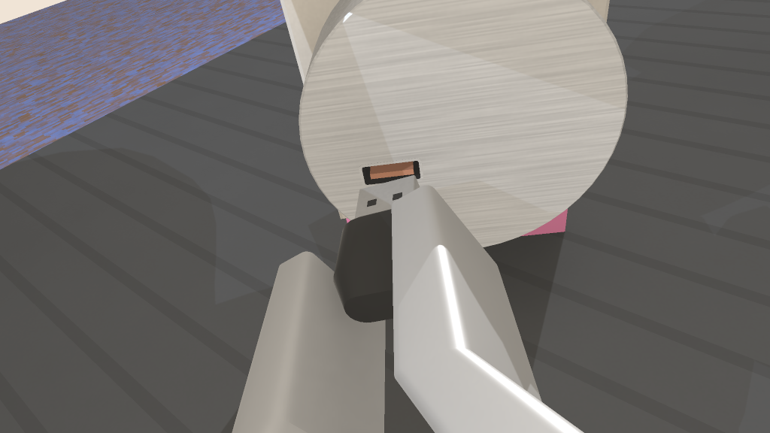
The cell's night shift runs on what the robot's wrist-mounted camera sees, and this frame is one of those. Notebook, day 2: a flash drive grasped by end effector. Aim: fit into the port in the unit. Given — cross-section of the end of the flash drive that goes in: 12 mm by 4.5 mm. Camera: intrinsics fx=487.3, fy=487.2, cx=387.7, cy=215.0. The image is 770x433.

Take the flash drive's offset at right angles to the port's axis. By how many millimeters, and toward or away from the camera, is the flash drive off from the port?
1.5 mm toward the camera.

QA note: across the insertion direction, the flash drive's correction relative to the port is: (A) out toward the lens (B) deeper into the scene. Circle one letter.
B

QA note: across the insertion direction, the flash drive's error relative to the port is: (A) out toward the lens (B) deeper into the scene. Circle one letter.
A

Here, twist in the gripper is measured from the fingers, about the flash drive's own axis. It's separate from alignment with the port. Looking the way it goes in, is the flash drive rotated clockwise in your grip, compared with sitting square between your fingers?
Yes

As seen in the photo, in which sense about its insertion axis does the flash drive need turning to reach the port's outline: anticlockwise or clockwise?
clockwise

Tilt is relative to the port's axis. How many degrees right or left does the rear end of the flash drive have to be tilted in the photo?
3.6° right.

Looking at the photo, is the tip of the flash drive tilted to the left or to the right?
To the right.

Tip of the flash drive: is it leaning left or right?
Right.
